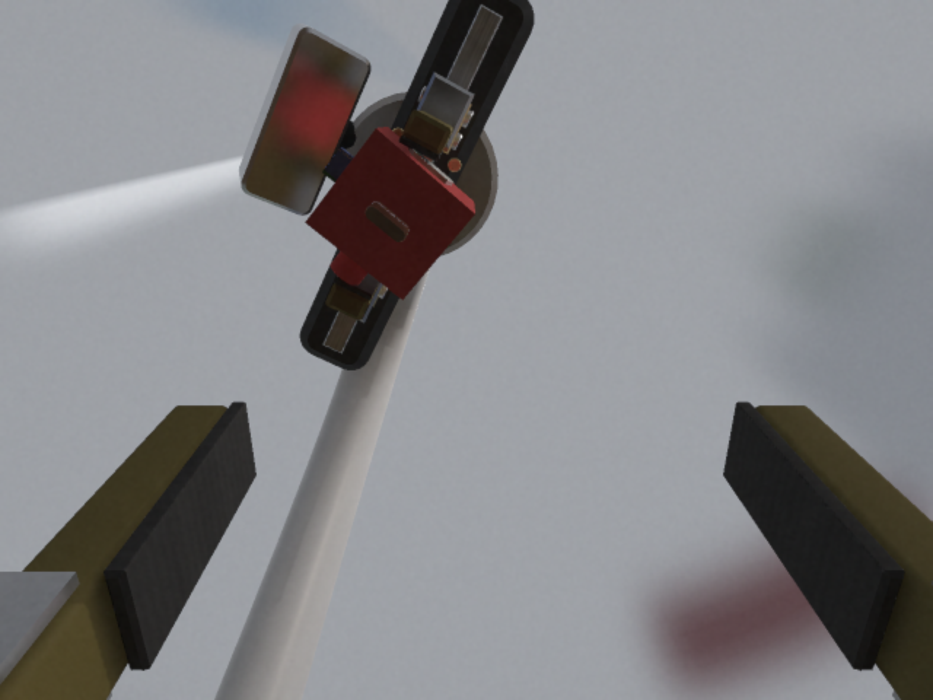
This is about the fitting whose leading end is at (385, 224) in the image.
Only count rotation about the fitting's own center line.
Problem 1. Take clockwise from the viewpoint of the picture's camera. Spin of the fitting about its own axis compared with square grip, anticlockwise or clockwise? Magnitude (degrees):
13° clockwise
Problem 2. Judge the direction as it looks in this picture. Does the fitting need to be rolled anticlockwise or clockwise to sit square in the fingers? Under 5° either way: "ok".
anticlockwise
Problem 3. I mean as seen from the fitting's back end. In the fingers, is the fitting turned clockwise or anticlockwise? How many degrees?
13° anticlockwise
